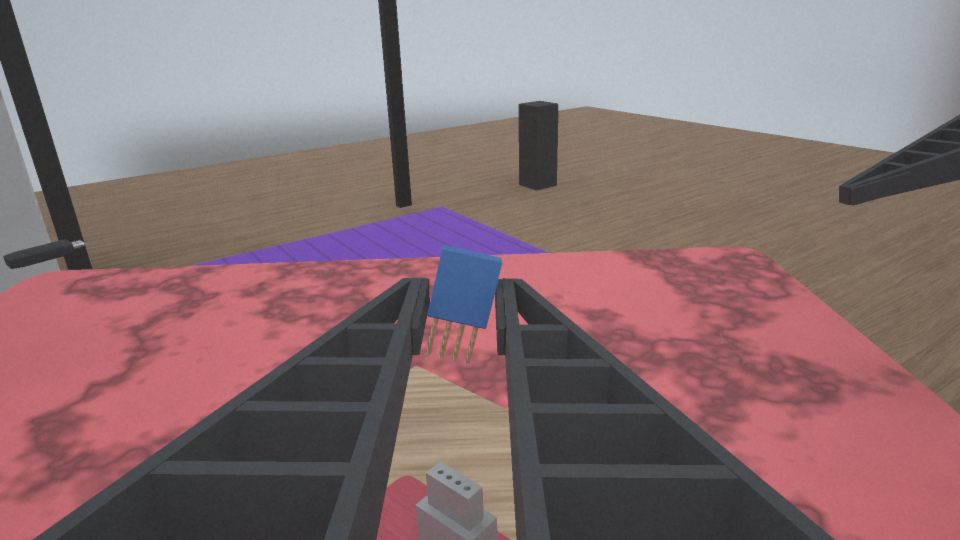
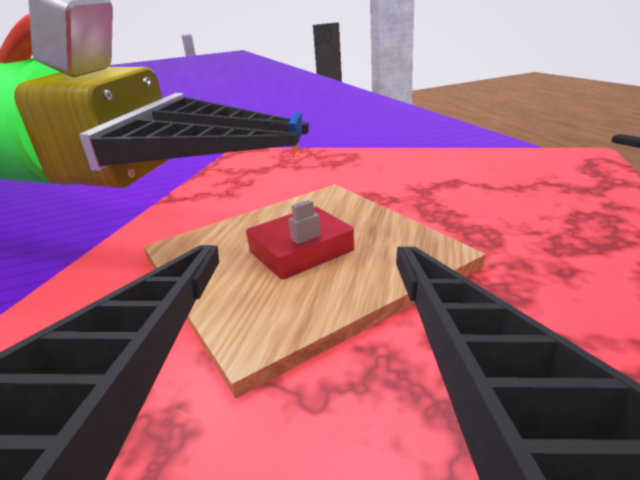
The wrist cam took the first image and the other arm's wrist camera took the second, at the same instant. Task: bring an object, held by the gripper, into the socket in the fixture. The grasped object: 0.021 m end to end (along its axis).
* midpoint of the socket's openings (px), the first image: (453, 479)
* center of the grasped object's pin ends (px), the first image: (447, 358)
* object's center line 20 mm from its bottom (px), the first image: (471, 257)
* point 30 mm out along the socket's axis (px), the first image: (446, 356)
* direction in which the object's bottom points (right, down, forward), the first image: [-0.23, 0.95, 0.21]
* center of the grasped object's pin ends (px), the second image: (295, 152)
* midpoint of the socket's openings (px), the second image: (302, 203)
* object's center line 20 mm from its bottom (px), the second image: (295, 119)
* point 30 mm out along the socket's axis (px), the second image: (296, 152)
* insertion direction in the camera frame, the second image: [0.08, 0.87, 0.48]
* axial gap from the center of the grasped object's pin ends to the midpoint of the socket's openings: 3.00 cm
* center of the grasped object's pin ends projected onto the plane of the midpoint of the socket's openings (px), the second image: (301, 203)
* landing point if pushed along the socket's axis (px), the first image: (454, 481)

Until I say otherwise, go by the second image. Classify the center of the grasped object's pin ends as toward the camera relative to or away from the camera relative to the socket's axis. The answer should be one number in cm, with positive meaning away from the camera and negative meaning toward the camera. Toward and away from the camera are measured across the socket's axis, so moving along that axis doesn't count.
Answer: 0.00

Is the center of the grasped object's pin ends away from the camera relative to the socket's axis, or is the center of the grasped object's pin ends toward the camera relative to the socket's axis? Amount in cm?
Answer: 0.00 cm

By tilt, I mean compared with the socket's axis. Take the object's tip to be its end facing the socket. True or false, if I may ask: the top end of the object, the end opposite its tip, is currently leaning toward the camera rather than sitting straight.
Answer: True

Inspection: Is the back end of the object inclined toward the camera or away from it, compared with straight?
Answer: The back end is inclined 17.9° toward the camera.

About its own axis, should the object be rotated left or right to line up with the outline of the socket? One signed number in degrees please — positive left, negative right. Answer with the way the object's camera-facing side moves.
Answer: 40.5

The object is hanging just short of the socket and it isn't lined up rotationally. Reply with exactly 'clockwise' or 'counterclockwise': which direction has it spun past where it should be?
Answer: counterclockwise

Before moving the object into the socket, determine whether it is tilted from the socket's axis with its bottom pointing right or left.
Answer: left

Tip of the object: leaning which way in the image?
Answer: Left

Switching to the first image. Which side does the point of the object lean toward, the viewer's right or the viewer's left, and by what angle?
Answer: The viewer's left, 15.7°

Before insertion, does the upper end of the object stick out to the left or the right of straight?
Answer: right
